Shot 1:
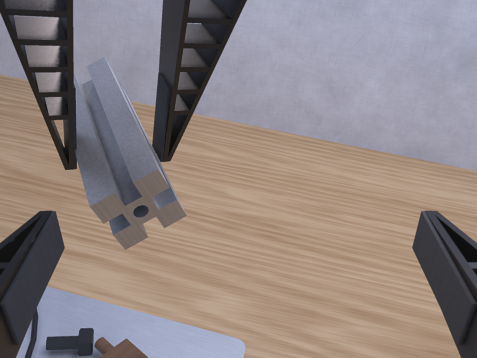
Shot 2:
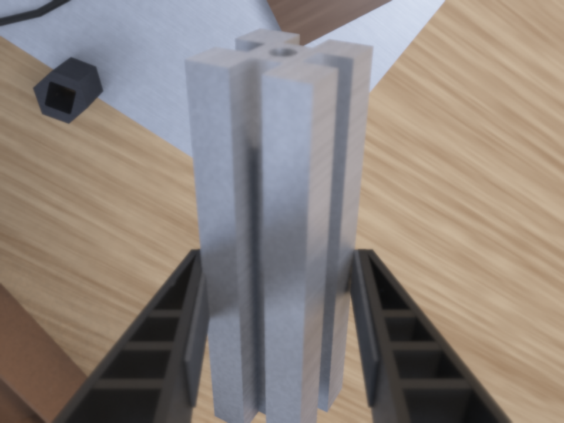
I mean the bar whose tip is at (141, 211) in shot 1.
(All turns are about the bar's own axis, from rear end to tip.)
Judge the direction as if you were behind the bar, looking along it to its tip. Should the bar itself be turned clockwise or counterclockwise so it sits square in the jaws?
counterclockwise
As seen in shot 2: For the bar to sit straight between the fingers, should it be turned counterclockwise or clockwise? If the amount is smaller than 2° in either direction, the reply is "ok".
counterclockwise
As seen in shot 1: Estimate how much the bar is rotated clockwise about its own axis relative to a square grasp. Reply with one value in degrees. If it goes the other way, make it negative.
-29.7
